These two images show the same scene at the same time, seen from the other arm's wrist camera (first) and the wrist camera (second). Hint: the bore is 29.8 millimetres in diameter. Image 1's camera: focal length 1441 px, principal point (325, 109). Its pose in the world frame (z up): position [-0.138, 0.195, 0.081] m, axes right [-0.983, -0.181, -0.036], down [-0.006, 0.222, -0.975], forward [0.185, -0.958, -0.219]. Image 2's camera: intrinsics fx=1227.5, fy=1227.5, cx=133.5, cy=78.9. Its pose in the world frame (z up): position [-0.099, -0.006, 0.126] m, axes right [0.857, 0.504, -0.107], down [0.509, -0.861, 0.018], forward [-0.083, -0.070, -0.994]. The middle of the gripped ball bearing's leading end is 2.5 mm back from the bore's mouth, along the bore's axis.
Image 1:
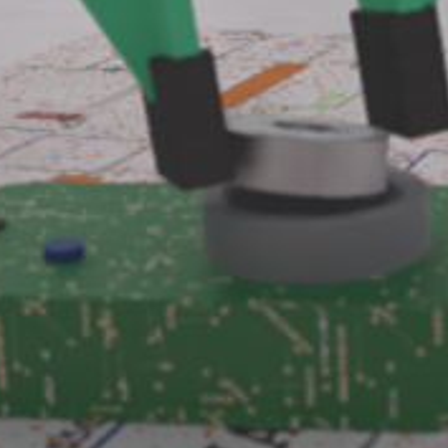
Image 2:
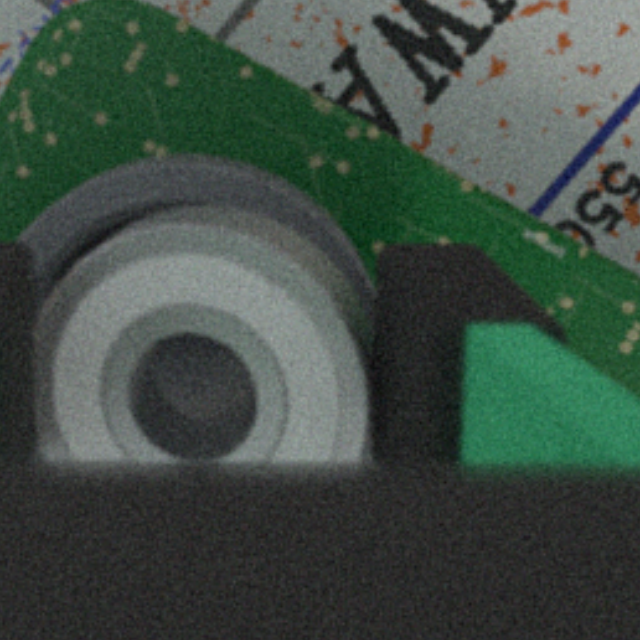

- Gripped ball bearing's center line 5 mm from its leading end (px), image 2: (201, 382)
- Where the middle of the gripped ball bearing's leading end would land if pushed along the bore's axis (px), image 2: (214, 358)
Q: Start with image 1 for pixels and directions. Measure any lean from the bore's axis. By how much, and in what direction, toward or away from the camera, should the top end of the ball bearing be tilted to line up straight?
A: 6° toward the camera
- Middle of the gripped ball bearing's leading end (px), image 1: (299, 179)
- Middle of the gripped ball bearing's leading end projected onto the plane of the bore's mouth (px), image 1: (300, 193)
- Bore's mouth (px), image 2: (180, 373)
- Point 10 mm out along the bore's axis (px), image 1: (312, 131)
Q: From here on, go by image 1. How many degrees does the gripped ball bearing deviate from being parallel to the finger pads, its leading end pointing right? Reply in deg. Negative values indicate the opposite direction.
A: -14
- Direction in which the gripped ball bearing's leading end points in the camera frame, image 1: [-0.09, 0.99, 0.11]
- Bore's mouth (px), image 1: (314, 189)
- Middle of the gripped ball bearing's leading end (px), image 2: (213, 365)
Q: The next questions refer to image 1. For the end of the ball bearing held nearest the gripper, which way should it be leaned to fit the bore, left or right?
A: left
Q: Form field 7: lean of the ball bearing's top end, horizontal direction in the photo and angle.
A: Right, 7°
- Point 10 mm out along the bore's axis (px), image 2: (171, 403)
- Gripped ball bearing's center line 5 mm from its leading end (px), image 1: (302, 149)
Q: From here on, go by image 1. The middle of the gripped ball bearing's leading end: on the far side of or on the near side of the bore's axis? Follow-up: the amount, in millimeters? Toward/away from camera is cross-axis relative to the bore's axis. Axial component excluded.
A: Near side, 2.4 mm
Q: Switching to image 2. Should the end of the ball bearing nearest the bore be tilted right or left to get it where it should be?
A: left
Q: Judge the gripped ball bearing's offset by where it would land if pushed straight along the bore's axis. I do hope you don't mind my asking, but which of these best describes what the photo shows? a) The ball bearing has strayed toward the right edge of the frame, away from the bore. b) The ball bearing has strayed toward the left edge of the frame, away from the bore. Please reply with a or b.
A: a
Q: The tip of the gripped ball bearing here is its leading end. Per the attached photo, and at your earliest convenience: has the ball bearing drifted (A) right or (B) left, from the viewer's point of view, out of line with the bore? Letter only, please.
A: A
